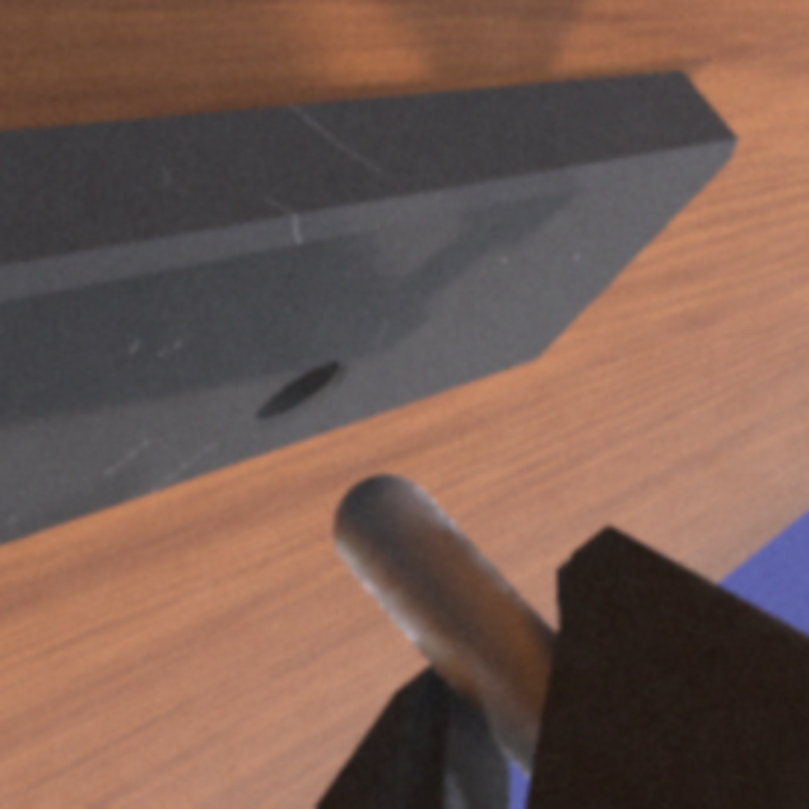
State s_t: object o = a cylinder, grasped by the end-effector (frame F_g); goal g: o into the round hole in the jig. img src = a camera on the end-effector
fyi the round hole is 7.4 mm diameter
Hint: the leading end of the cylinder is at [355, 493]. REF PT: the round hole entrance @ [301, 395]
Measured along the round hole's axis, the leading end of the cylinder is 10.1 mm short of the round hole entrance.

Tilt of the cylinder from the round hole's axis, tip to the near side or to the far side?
far side

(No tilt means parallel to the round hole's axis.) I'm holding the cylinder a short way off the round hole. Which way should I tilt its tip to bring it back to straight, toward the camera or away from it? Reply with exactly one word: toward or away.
toward

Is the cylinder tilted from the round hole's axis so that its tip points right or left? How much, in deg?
left, 8.1°

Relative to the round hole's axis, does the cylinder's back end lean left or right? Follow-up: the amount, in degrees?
right, 8.1°

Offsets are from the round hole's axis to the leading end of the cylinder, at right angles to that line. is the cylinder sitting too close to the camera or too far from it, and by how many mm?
too close to the camera, 6.4 mm
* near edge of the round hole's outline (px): [293, 383]
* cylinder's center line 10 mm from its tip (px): [443, 592]
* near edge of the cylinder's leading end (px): [348, 484]
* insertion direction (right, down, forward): [-0.57, -0.74, 0.35]
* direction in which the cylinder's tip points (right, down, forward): [-0.65, -0.51, 0.57]
